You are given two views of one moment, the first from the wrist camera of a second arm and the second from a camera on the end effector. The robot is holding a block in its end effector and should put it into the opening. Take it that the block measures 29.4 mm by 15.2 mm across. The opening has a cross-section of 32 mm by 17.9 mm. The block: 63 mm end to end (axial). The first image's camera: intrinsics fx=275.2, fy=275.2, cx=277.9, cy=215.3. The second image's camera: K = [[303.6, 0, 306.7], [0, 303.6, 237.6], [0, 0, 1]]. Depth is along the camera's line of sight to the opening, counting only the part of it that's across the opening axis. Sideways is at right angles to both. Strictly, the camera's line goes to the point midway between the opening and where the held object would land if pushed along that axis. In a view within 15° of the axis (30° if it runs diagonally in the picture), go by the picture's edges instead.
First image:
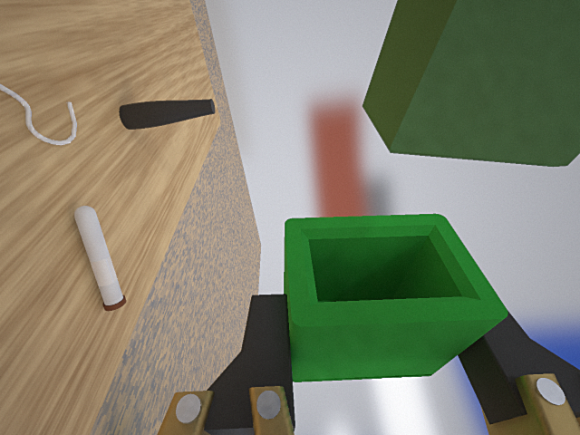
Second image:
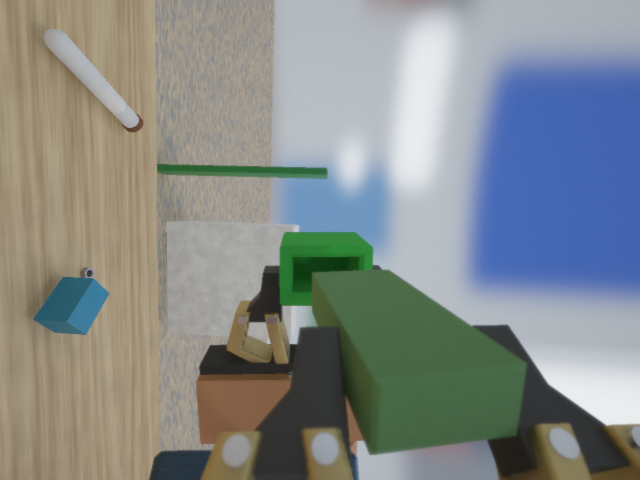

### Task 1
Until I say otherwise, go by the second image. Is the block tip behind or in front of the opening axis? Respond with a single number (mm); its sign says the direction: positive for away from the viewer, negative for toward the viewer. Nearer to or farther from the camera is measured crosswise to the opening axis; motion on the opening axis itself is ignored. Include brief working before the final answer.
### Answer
The second image: leading end at (349, 289), opening at (326, 276)
The first image: leading end at (453, 138), opening at (380, 260)
Let g be the gap along the axis, d the offset away from the second image's camera, and s the offset to the right in the second image
s ≈ 7.3 mm
In the second image it looks 7.4 mm out along the axis: 0.31 g + 0.95 d - 0.08 s = 7.4
In the first image it looks 24.3 mm out along the axis: 0.65 g - 0.44 d + 0.63 s = 24.3
Solving: g = 29.5 mm, d = -1.2 mm
=> -1.2

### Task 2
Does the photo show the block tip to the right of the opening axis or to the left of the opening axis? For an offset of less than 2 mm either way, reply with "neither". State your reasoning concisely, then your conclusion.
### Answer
Leading end at (349, 289), opening at (326, 276)
Gap along the axis ≈ 29.5 mm
Pushed straight in, it lands at (339, 267)
Its miss has a component of 15.3 px to the right
Scale that way ≈ 2.1 px/mm
Offset = 15.3 / 2.1 = 7.3 mm
=> right
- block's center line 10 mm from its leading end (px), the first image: (491, 76)
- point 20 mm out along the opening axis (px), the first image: (408, 196)
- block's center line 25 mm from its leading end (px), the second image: (373, 318)
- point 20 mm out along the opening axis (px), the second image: (330, 290)
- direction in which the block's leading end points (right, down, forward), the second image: [-0.15, -0.18, 0.97]
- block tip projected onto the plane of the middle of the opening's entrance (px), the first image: (400, 246)

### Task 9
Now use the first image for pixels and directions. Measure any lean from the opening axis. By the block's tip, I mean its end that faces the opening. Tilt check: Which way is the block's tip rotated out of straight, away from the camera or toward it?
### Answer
The tip is rotated 4° toward the camera.

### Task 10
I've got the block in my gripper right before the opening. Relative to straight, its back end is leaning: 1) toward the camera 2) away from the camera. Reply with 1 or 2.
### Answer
2

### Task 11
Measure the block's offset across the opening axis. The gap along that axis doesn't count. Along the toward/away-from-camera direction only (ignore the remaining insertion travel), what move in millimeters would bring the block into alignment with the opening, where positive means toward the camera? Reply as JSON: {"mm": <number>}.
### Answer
{"mm": 6.9}

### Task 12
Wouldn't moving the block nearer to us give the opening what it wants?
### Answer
Yes

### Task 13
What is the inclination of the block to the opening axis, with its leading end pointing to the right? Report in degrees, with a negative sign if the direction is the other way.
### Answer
-6

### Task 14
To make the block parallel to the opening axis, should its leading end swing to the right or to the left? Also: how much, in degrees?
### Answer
6 deg right
